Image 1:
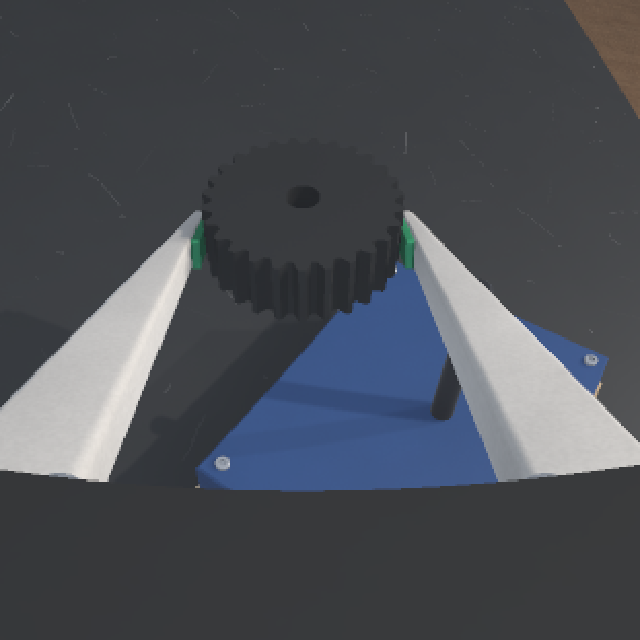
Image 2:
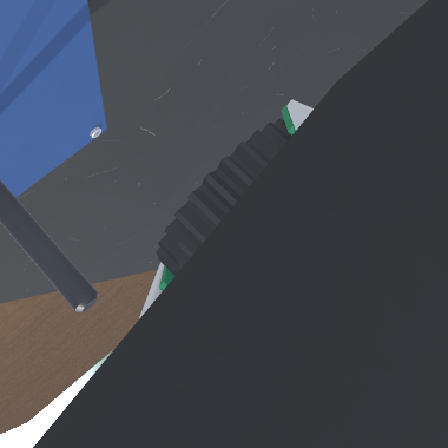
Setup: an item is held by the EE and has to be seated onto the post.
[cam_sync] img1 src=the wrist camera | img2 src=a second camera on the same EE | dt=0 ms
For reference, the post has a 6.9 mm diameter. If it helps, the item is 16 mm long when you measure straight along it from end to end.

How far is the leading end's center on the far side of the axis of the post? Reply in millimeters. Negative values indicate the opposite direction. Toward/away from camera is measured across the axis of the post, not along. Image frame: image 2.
-9.6
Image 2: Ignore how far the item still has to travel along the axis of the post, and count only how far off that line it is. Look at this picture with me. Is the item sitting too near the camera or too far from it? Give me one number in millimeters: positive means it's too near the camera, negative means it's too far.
+9.6 mm
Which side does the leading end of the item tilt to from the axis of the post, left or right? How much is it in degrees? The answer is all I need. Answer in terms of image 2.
2° left
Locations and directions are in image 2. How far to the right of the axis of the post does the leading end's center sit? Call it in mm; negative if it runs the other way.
42.2
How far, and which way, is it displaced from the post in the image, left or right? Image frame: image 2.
42.2 mm right
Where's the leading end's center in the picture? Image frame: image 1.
(302,248)
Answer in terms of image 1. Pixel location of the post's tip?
(480,286)
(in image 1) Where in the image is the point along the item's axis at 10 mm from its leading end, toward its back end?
(302,216)
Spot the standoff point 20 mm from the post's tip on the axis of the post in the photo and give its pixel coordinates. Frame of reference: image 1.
(497,224)
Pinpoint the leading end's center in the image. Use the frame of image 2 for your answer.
(225,190)
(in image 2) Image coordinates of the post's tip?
(89,305)
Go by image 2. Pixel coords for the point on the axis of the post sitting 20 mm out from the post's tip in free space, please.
(143,368)
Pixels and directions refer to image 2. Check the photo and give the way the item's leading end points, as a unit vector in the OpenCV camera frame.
[-0.71, -0.63, 0.29]
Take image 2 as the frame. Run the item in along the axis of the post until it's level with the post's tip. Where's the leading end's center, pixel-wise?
(211,176)
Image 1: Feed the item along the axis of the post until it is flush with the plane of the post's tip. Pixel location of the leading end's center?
(302,262)
